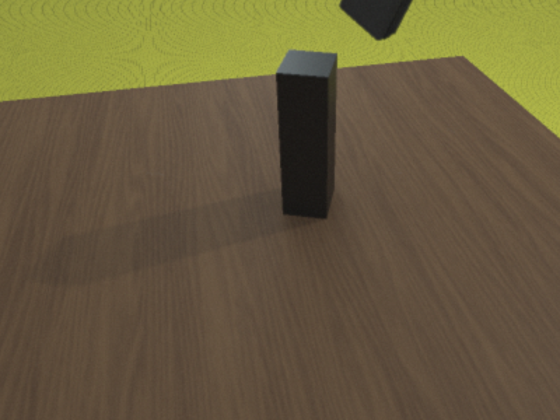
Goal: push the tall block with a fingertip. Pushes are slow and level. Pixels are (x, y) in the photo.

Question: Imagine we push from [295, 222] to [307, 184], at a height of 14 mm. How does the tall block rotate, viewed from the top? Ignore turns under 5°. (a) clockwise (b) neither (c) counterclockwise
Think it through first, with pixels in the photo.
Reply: In the photo, it goes mostly up.
The center of mass is at [308, 137]. Projected to the push's height, it's at [309, 180].
The push's line passes through the center of mass.
Pushing up, through the center of mass, slides it with almost no turn.
Answer: b
